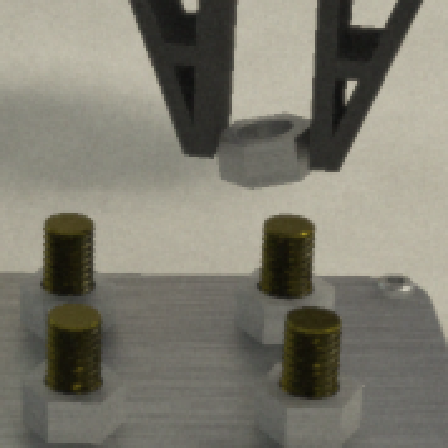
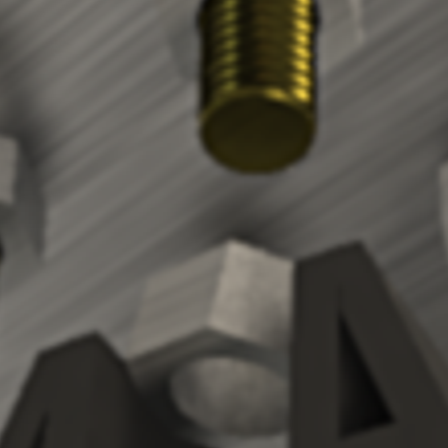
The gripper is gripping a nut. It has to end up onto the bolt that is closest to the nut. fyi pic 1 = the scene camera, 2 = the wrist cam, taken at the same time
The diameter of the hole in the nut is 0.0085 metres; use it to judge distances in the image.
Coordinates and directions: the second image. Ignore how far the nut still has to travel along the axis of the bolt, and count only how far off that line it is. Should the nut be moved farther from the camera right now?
No
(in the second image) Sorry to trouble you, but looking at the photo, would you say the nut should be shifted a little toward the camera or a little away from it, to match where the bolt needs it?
toward
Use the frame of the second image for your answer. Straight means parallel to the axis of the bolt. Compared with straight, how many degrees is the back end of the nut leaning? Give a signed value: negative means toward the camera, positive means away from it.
+3.3°
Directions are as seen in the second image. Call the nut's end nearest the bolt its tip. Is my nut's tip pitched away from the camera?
No.
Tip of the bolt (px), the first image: (289, 224)
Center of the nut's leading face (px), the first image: (271, 172)
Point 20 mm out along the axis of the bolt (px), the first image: (296, 101)
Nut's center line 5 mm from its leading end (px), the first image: (266, 140)
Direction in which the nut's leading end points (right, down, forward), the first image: [0.22, 0.93, 0.28]
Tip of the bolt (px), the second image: (256, 135)
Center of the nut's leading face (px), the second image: (258, 313)
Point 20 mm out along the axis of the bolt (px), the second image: (254, 381)
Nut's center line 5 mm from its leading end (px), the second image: (242, 376)
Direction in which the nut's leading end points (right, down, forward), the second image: [0.22, -0.86, 0.45]
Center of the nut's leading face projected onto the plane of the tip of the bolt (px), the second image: (259, 194)
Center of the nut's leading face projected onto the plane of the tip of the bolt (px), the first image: (267, 235)
